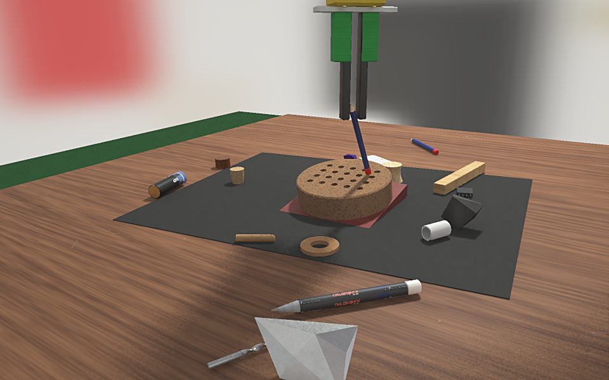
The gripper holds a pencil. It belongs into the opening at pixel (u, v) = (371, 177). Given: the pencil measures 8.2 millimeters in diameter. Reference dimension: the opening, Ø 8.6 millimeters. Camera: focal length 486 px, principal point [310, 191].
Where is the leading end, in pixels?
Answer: [368, 173]

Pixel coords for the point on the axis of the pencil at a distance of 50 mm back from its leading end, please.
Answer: [361, 144]

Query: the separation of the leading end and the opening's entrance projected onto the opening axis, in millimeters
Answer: 2.5 mm

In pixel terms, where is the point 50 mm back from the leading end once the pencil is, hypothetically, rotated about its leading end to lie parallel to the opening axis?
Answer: [366, 138]

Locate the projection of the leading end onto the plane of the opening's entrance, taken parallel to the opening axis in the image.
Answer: [368, 175]

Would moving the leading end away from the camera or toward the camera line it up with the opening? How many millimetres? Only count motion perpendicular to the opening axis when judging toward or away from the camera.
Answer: Unclear from this view: probably between 18.0 mm toward and 4.0 mm toward. I'd look again from closer, or from another side.

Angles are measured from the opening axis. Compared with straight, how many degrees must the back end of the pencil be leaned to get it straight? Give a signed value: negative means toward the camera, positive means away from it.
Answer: +18°

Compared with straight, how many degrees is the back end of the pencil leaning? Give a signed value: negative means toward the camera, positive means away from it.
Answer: -18°

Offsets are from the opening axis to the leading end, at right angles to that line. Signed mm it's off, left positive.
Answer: 3.8 mm

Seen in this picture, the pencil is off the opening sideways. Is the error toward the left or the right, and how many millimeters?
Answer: Toward the left, 3.8 mm

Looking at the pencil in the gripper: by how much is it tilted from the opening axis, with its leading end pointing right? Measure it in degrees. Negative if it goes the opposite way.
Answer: 9

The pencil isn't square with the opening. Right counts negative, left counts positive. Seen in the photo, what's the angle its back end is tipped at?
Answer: 9°
